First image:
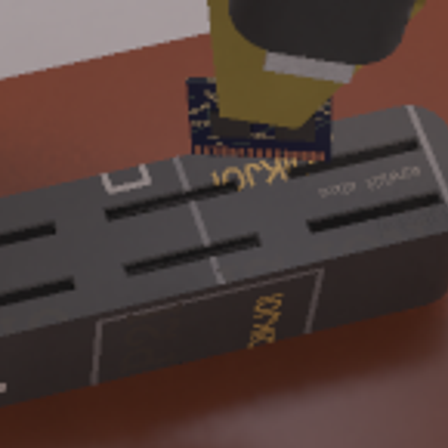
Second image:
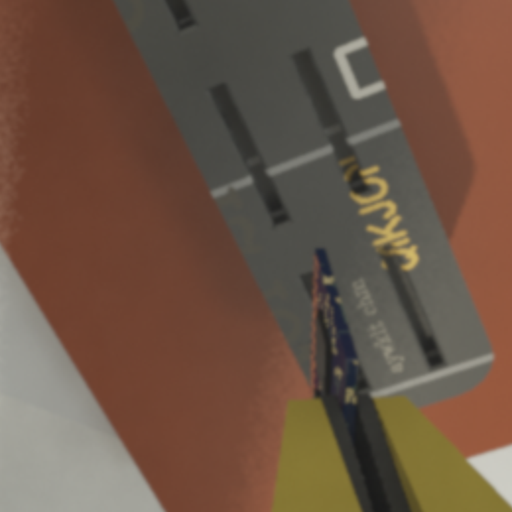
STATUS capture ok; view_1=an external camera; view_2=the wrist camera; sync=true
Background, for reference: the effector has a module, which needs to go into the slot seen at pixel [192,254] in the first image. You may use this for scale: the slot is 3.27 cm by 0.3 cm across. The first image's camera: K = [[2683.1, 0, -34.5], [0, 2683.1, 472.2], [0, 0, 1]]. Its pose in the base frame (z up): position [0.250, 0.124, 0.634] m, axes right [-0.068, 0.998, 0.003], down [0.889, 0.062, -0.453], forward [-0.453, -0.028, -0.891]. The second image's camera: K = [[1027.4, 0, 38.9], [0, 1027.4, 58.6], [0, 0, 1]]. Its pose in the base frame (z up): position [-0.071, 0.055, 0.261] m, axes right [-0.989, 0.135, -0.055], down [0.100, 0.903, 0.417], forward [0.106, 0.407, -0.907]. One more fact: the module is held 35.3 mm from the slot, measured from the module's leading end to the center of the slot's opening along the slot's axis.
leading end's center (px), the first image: [261, 155]
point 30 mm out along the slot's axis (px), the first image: [202, 184]
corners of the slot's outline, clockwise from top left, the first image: [124, 264], [256, 233], [260, 244], [128, 275]
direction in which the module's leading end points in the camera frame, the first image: [0.12, 0.42, 0.90]
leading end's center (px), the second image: [317, 334]
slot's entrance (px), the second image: [250, 158]
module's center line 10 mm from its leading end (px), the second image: [326, 370]
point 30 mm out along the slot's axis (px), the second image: [275, 252]
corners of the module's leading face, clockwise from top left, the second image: [314, 247], [325, 247], [319, 416], [309, 415]
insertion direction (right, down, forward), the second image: [0.05, -0.42, 0.91]
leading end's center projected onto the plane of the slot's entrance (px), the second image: [282, 213]
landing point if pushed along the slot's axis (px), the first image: [246, 238]

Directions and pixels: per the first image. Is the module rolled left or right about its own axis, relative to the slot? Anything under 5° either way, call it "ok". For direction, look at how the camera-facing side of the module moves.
left

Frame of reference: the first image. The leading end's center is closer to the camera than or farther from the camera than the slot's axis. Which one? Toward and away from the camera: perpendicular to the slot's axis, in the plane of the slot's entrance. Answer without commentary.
farther

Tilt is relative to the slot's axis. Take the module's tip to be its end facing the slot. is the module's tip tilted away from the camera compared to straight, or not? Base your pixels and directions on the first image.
yes

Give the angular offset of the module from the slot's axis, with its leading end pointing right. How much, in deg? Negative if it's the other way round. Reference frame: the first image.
7

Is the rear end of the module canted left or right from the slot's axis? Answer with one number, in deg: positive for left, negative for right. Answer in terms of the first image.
7
